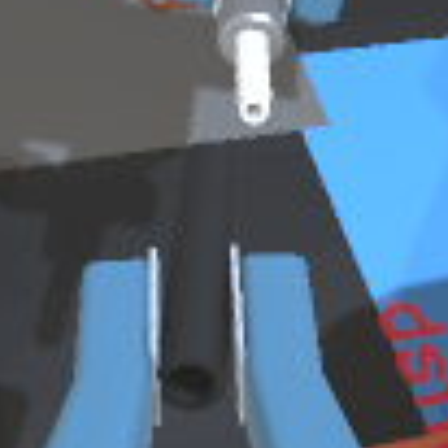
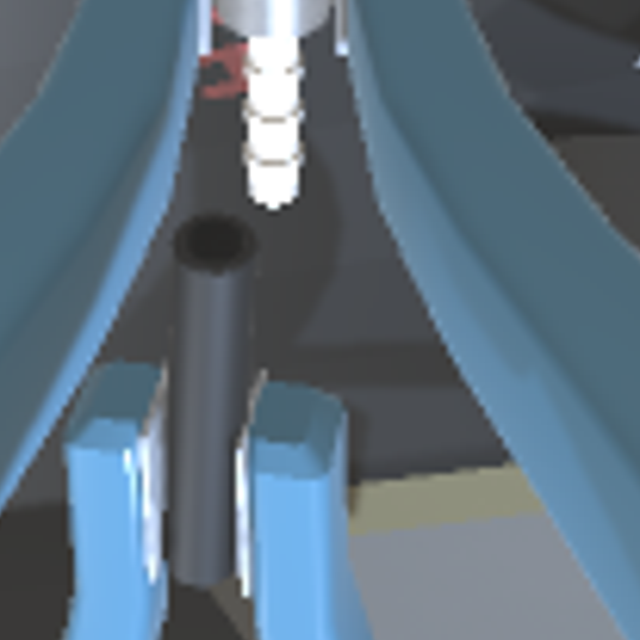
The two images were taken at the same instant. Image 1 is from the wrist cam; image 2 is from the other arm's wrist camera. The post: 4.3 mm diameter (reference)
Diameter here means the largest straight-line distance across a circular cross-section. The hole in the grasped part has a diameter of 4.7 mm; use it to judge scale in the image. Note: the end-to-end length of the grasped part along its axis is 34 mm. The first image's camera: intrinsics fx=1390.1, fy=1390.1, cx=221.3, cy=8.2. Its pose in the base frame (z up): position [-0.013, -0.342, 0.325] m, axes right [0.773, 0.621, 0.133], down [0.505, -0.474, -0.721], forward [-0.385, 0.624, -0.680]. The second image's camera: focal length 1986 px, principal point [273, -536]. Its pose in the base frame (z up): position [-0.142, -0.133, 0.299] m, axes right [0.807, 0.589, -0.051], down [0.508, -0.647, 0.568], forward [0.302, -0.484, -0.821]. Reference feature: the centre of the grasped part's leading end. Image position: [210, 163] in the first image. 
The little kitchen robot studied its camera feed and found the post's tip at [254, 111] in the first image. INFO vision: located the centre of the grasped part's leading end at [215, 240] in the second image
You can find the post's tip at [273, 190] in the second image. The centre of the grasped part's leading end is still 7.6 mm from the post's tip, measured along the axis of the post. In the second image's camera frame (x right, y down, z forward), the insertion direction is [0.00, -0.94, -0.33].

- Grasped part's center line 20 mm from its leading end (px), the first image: [200, 280]
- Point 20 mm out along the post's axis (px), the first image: [259, 212]
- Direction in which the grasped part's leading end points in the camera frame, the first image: [0.05, -0.50, 0.87]
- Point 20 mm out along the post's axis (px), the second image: [273, 393]
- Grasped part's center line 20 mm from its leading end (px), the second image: [207, 427]
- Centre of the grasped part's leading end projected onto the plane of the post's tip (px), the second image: [214, 162]
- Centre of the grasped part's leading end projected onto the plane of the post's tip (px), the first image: [211, 127]
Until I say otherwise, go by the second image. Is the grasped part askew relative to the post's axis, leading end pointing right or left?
Right
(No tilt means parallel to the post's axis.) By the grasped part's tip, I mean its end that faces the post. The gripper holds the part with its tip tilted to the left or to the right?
The tip is tilted to the right.
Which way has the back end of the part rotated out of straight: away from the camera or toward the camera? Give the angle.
Away from the camera, 2°
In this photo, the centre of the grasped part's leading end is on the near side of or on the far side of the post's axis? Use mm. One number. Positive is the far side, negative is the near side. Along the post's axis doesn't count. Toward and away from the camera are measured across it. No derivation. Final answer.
3
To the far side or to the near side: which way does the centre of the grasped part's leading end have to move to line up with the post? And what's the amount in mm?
3 mm to the near side
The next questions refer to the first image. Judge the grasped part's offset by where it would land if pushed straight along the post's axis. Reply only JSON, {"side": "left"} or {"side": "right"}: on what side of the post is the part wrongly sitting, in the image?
{"side": "left"}
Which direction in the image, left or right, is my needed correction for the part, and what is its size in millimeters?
Right, 5 mm
